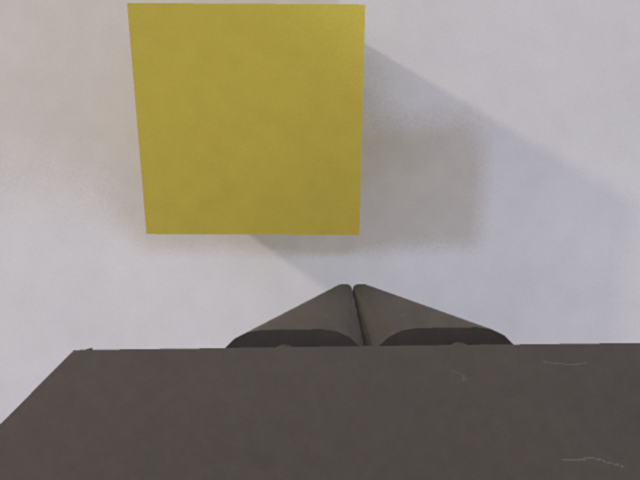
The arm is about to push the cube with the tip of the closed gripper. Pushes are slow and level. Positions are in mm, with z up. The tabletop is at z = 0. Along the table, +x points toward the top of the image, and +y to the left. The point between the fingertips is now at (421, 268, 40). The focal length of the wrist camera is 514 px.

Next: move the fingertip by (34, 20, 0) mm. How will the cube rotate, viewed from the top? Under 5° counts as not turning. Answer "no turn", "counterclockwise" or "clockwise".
no turn
